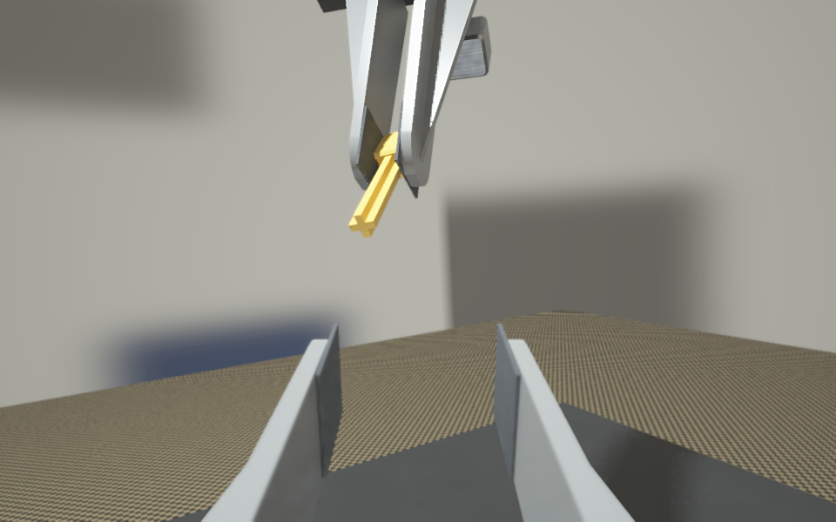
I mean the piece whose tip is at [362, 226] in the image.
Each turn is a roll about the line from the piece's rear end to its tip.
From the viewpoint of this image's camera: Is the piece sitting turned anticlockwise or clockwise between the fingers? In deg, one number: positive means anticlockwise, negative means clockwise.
7.9
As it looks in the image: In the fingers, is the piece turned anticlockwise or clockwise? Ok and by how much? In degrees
Anticlockwise, 7.9°
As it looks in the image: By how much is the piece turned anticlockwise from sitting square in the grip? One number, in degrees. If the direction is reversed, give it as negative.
7.9
